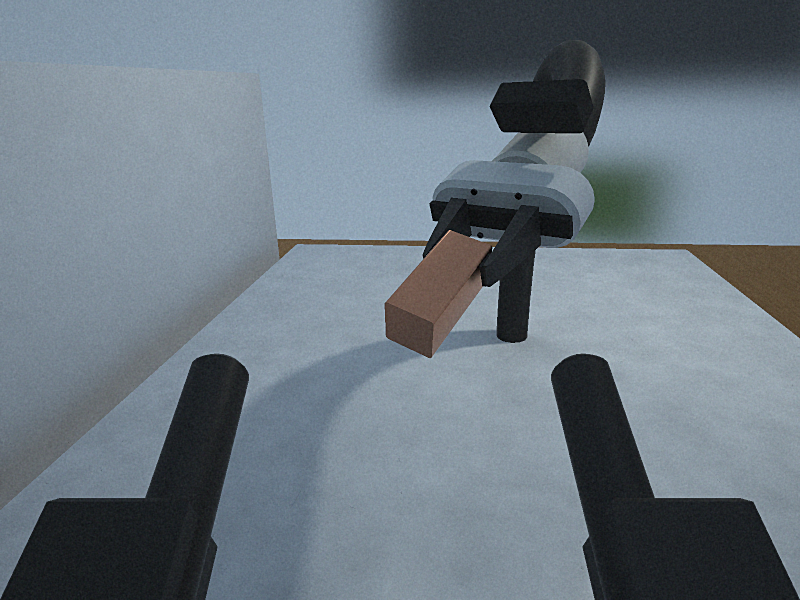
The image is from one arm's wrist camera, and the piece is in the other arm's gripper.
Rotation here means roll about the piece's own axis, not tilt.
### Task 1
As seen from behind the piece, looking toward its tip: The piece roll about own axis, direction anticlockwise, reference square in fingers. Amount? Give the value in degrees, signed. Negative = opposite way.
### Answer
14
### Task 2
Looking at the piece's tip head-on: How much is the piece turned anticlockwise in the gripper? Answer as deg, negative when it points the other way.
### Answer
-14
